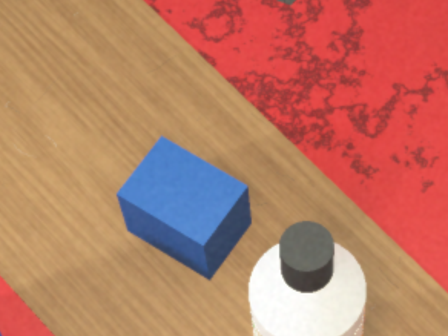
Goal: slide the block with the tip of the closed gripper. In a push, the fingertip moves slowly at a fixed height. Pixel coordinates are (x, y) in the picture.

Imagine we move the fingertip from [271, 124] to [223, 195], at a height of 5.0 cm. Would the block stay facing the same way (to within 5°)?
No.
